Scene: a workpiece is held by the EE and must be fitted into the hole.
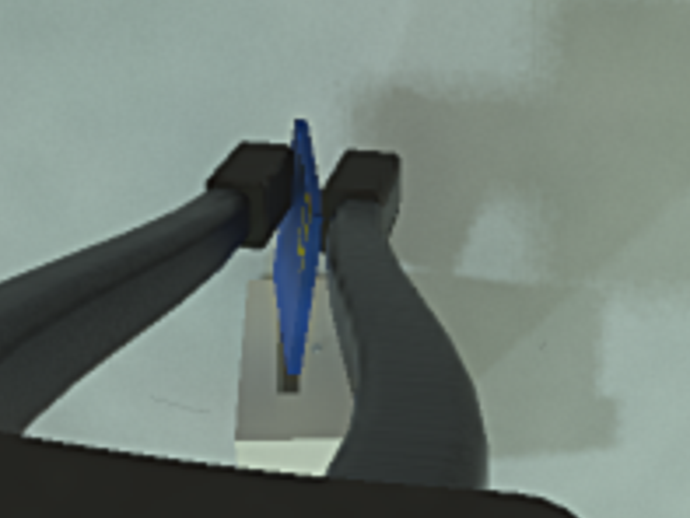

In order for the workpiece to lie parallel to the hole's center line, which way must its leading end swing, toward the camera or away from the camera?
Toward

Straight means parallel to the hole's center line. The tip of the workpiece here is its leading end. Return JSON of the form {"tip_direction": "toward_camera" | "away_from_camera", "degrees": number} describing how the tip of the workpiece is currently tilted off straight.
{"tip_direction": "away_from_camera", "degrees": 13}

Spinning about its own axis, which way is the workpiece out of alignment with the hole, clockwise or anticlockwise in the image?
It's out anticlockwise.

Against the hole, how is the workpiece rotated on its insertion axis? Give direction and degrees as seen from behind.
Anticlockwise 7°

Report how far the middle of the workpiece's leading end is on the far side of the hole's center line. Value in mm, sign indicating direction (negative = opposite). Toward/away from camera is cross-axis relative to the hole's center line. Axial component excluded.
-0.4

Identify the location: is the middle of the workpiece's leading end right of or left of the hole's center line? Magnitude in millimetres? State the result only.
Left, 0.2 mm

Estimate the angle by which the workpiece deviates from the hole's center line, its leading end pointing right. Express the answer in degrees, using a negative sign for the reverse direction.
-9

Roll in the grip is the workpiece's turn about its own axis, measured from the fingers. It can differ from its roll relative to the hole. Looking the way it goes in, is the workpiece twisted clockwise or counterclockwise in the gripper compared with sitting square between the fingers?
It's twisted counterclockwise in the gripper.

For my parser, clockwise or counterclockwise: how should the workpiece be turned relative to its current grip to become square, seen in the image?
clockwise
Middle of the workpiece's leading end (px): (285, 322)
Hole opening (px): (288, 349)
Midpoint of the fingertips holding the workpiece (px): (318, 178)
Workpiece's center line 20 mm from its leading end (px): (299, 228)
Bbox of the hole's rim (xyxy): [276, 310, 300, 393]
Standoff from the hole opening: 5.6 mm
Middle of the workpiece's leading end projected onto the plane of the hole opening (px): (287, 351)
